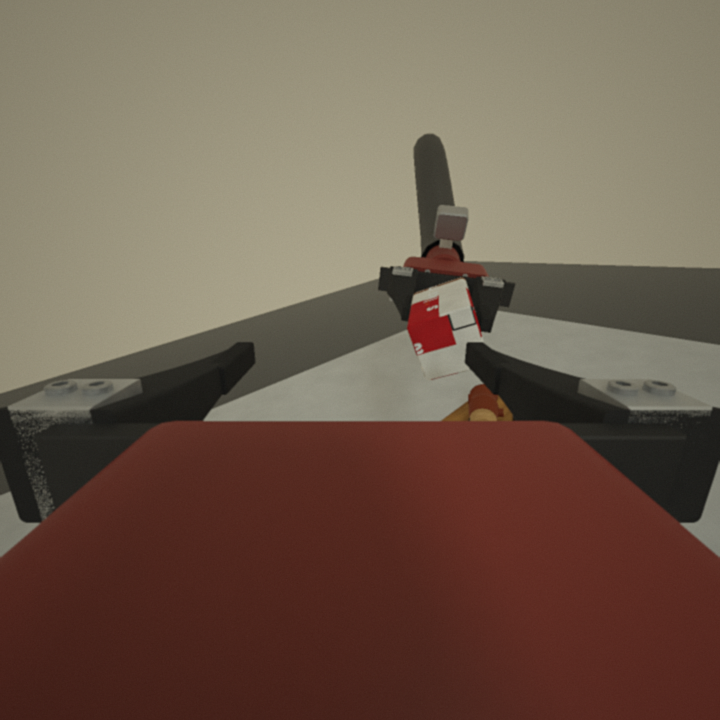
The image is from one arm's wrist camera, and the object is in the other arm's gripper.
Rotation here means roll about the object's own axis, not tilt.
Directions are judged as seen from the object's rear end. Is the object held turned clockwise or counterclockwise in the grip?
Clockwise
